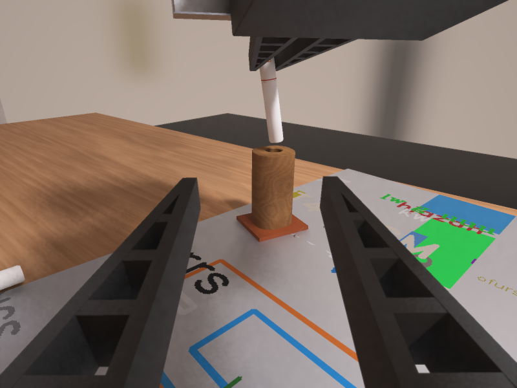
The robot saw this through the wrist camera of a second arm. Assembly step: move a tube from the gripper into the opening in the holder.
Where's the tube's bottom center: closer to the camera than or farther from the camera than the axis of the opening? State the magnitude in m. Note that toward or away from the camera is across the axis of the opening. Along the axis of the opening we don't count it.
Unclear from this view: somewhere between 0.013 m closer and 0.000 m. I'd look again from closer, or from another side.
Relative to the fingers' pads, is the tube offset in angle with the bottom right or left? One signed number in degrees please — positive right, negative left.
9
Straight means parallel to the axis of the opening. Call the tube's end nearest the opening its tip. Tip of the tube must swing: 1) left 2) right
1
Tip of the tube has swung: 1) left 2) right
2
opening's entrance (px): x=273, y=149
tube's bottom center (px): x=276, y=141
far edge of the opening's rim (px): x=273, y=147
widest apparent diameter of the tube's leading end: 13 px
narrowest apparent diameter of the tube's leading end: 4 px
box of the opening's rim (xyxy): [265, 147, 282, 152]
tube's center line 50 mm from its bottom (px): x=267, y=71
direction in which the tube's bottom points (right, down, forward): [0.14, 0.90, 0.42]
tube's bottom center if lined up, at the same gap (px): x=274, y=139
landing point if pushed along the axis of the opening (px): x=276, y=151
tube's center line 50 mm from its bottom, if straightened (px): x=278, y=70
